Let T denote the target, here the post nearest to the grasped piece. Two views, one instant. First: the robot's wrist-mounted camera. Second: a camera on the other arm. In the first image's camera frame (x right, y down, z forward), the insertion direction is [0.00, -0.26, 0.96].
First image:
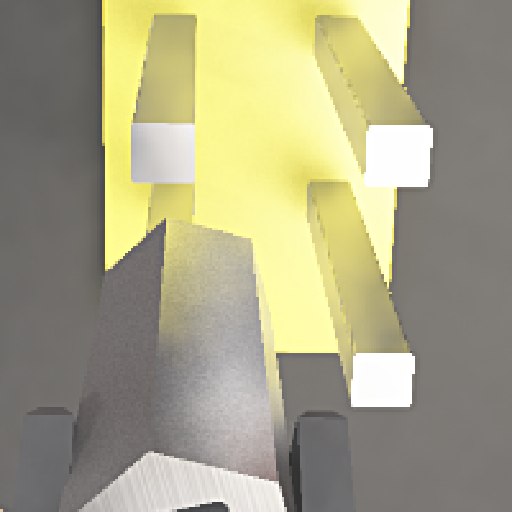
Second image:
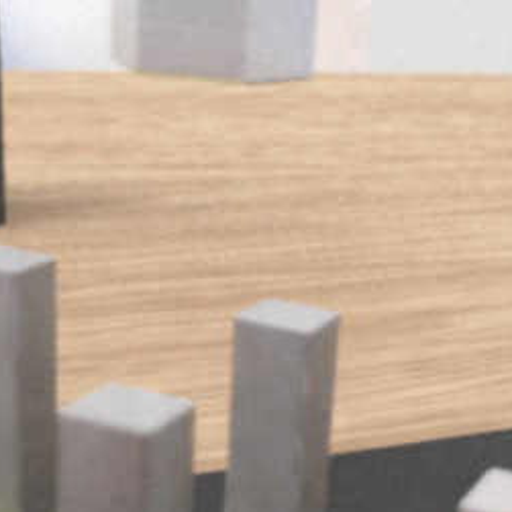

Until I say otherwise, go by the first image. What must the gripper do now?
Twist the grasped piece 15 deg clockwise, as seen from its back end. Shift the grasped piece 4.7 mm left and 8.4 mm to the near side. Then push it straight on.
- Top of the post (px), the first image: (162, 153)
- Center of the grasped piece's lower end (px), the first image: (188, 292)
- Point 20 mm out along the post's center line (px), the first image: (157, 209)
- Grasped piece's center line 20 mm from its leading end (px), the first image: (186, 384)
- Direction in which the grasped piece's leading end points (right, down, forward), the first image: [0.00, -0.26, 0.96]
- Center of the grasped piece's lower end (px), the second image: (211, 69)
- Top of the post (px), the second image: (287, 315)
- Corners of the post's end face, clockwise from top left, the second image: (231, 317), (267, 298), (342, 312), (309, 333)
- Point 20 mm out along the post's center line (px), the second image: (299, 134)
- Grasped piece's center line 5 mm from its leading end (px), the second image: (212, 19)
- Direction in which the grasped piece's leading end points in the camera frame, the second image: [-0.08, 0.91, 0.41]
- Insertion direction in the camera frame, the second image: [-0.08, 0.91, 0.41]
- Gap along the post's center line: 26.0 mm
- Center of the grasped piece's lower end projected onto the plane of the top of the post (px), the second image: (202, 310)
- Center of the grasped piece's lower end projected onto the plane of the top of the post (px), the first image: (190, 207)

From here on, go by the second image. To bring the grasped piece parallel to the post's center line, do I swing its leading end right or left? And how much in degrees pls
0 deg
